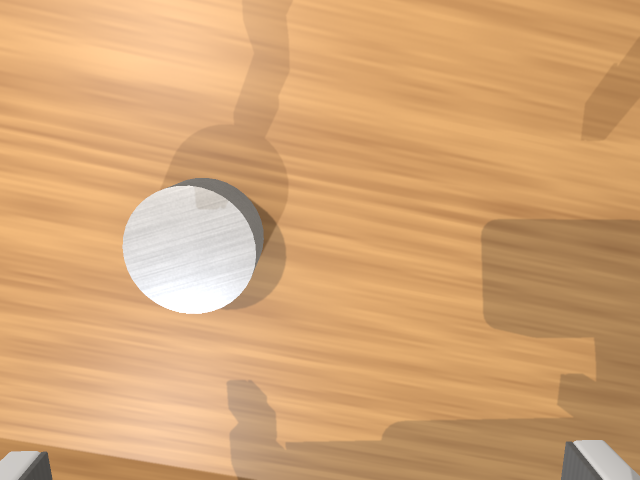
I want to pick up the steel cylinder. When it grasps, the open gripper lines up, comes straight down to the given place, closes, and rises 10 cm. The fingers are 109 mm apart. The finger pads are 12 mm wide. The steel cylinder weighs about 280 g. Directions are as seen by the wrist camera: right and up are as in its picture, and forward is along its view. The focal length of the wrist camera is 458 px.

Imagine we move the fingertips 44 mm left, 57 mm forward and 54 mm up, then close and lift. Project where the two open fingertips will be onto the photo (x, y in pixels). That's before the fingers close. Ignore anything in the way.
[21, 230] and [344, 224]

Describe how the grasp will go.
It's held firmly, and lifts cleanly.
